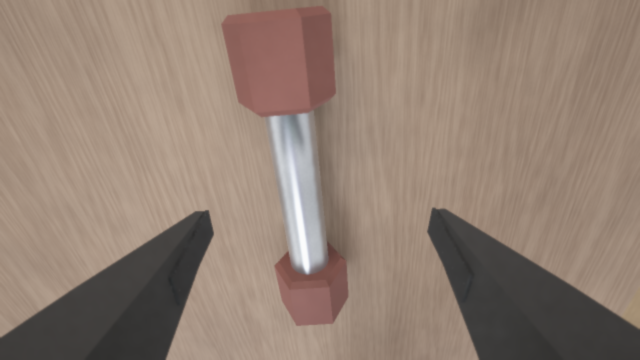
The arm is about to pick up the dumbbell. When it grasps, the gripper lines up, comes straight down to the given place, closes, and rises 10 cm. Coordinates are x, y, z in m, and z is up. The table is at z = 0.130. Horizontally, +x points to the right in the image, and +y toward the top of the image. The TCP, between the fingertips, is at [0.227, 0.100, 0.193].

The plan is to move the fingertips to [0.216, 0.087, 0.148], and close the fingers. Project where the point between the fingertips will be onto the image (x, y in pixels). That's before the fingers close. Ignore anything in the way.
[299, 192]

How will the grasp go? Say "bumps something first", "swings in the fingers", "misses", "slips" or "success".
success

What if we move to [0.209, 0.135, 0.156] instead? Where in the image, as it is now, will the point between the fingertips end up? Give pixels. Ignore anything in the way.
[280, 113]
